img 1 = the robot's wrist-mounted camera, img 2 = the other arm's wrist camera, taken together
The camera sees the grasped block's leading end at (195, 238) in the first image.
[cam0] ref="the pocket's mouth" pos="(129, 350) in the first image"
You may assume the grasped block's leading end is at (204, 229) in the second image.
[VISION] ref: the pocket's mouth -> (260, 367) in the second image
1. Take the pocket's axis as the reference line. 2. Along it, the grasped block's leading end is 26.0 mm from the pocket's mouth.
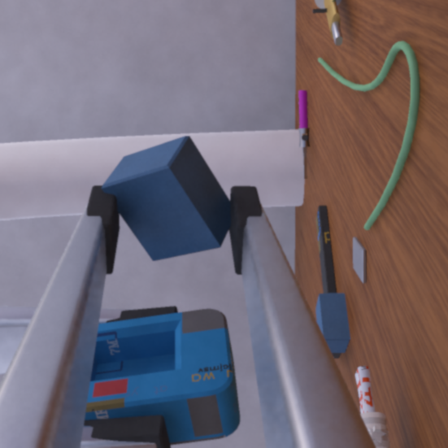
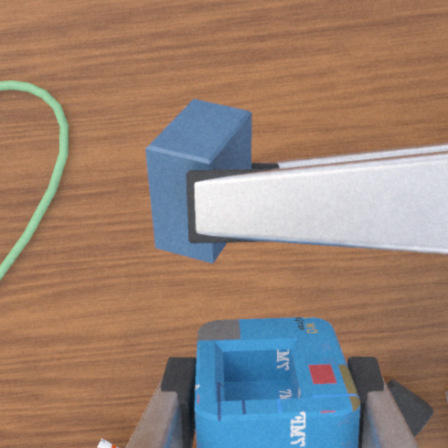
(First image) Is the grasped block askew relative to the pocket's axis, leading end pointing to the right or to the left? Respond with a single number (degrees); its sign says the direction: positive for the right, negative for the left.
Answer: 20
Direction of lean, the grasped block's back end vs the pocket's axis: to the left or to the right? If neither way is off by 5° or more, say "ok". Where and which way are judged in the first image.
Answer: left
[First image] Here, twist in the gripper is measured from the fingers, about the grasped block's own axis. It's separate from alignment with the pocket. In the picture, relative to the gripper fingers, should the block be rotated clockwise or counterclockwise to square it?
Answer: It should be rotated counterclockwise.
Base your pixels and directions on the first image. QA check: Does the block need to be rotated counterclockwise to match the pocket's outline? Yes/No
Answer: Yes
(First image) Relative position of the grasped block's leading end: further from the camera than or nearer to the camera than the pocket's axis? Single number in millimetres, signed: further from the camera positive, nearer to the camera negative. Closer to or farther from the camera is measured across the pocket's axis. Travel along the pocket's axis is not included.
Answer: 8.3
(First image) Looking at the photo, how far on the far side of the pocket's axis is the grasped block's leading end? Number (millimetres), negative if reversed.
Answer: 8.3
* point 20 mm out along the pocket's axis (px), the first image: (115, 292)
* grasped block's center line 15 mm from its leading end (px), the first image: (168, 197)
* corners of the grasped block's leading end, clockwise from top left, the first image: (173, 229), (235, 215), (220, 247), (156, 260)
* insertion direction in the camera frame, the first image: [0.17, 0.90, 0.40]
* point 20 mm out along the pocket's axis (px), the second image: (259, 286)
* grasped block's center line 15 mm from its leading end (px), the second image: (202, 177)
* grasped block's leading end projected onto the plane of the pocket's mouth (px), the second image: (208, 326)
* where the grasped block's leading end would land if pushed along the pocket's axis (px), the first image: (209, 312)
